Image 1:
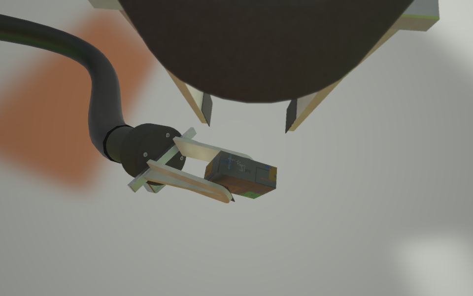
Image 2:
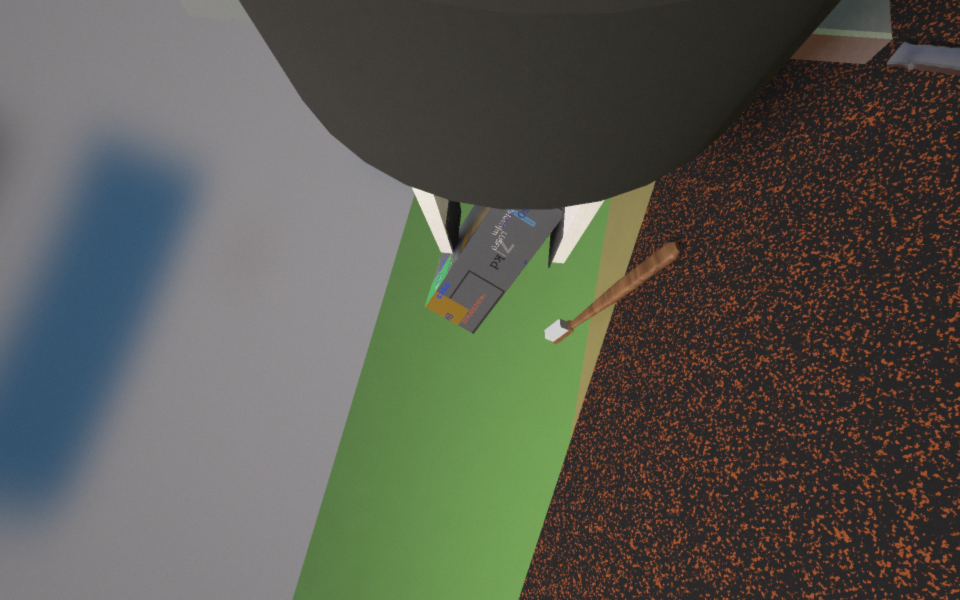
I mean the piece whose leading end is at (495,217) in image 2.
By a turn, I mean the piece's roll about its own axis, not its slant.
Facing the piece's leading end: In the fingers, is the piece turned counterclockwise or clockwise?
counterclockwise

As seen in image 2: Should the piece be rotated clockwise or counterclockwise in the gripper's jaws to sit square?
counterclockwise

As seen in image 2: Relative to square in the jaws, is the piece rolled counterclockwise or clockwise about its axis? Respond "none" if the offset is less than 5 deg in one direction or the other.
clockwise

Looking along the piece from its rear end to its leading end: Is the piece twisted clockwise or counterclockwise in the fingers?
clockwise
